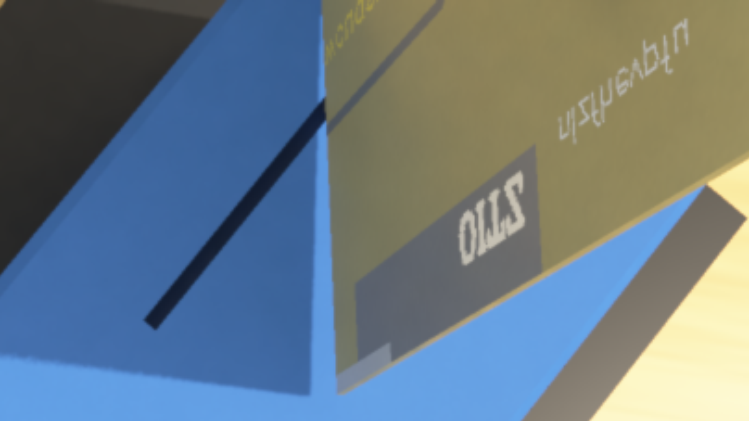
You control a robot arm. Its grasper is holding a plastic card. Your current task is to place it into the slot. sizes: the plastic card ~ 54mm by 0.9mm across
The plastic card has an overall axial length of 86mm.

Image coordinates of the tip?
[331, 167]
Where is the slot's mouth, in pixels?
[293, 148]
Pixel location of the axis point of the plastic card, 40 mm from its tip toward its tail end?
[471, 21]
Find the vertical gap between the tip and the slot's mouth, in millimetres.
1 mm
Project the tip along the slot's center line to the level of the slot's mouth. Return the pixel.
[326, 171]
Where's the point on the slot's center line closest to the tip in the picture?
[297, 144]
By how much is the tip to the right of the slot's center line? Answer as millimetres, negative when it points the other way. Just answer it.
+4
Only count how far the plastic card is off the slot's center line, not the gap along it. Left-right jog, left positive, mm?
4 mm
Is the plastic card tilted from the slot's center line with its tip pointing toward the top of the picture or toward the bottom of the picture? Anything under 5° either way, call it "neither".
neither
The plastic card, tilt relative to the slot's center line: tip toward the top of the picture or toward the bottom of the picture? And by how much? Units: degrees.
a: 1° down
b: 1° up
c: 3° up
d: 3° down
d
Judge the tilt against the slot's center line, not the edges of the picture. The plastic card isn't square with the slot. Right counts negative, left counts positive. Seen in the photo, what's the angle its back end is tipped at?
4°
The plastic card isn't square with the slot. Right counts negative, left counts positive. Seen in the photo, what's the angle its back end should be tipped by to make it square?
-4°
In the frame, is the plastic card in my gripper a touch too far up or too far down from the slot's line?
down
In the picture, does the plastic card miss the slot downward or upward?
It misses downward in the picture.
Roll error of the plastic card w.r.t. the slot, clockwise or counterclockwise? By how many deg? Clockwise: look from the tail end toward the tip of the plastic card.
counterclockwise, 39°
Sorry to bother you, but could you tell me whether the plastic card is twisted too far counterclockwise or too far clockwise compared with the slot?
Counterclockwise
